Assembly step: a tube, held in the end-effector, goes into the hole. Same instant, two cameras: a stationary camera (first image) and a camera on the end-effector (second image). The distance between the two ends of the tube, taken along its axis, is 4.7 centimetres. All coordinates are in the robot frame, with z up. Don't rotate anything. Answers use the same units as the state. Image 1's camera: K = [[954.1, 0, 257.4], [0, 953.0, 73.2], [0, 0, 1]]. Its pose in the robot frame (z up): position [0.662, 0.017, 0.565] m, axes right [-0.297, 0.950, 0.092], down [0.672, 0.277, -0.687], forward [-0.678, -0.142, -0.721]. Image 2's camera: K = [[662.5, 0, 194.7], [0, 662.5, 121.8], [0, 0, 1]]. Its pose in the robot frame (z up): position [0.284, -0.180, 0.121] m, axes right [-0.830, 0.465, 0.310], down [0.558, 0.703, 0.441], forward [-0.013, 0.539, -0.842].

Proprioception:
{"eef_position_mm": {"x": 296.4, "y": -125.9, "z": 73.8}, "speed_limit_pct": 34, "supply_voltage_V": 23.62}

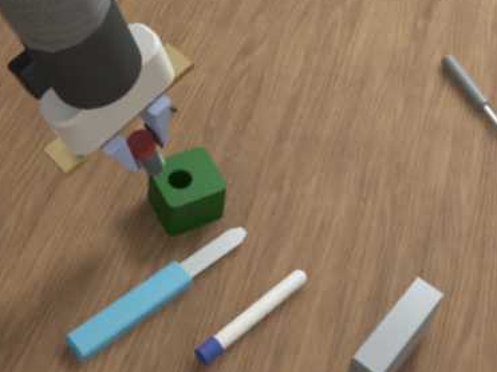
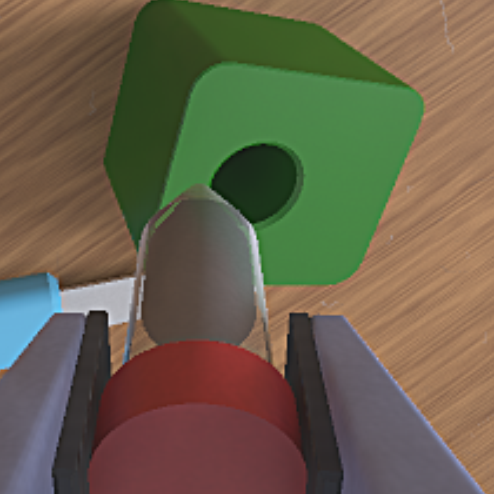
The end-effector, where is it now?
{"x": 296.4, "y": -125.9, "z": 73.8}
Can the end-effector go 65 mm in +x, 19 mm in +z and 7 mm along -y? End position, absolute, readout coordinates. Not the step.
{"x": 361.4, "y": -132.9, "z": 92.8}
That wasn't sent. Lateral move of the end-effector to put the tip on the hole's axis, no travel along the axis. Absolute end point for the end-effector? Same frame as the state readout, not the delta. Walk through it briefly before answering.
Now at {"x": 296.4, "y": -125.9, "z": 73.8}
Move by {"x": -7.9, "y": 12.3, "z": 0.0}
x: 296.4 - 7.9 = 288.5
y: -125.9 + 12.3 = -113.6
z: 73.8 + 0.0 = 73.8
=> {"x": 288.5, "y": -113.6, "z": 73.8}
